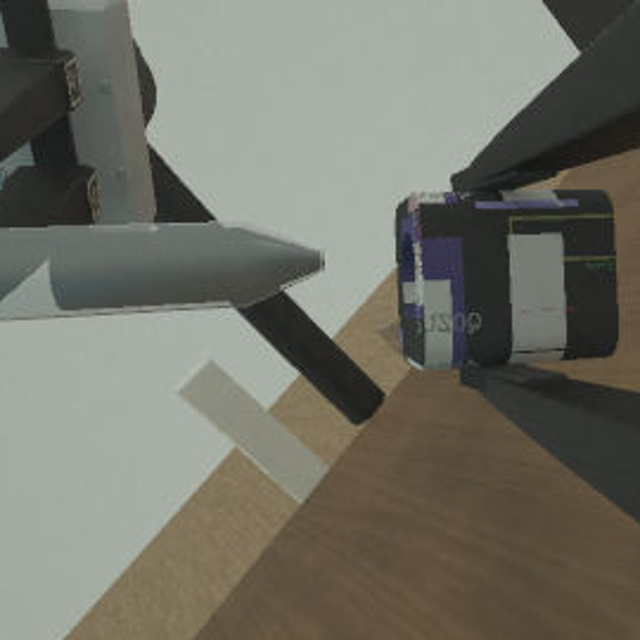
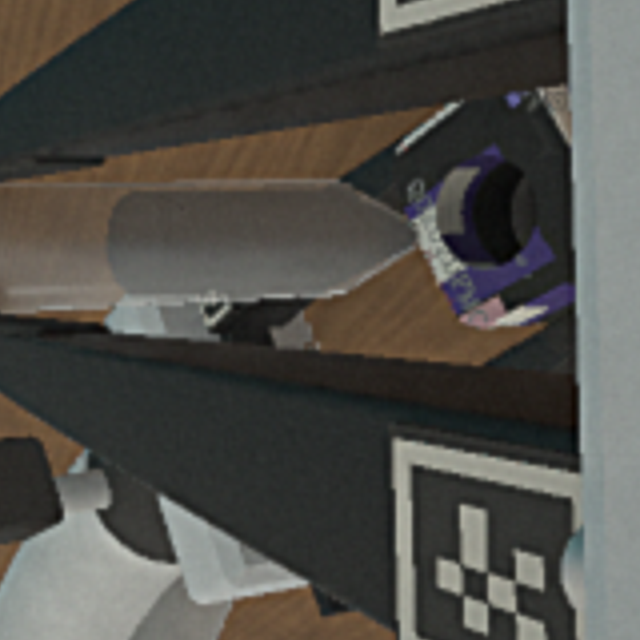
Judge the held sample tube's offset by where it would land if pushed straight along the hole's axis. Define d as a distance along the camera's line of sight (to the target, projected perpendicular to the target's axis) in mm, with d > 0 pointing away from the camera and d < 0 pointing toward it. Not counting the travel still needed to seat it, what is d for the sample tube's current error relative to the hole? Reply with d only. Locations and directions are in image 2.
-2.3

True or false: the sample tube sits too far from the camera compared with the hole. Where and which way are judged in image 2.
False

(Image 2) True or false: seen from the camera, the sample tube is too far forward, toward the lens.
True

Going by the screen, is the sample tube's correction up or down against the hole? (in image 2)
The correction is up on the screen.

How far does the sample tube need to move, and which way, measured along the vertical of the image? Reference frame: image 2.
4.4 mm toward the top

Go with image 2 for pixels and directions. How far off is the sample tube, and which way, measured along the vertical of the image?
4.4 mm toward the bottom

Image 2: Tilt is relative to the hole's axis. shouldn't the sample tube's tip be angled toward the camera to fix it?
no

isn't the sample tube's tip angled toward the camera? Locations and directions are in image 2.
yes
